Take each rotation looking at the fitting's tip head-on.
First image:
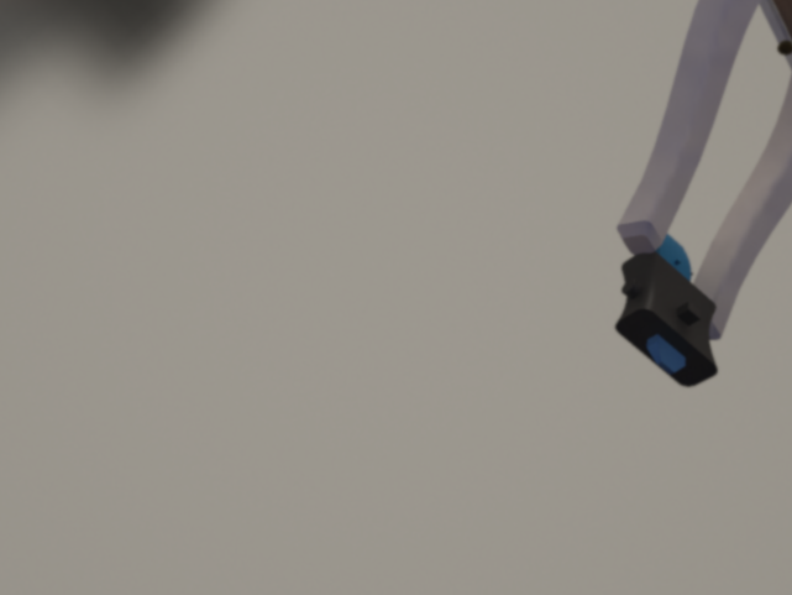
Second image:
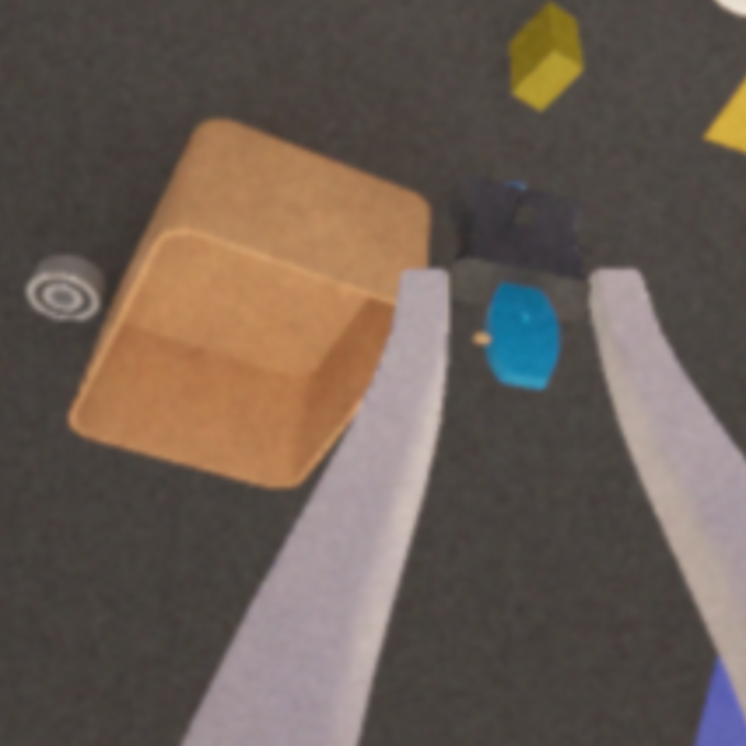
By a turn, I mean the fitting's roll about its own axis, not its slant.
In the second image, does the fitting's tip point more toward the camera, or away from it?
Away
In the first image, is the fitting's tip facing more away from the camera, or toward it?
Toward
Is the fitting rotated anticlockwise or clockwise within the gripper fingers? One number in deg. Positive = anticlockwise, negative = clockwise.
16
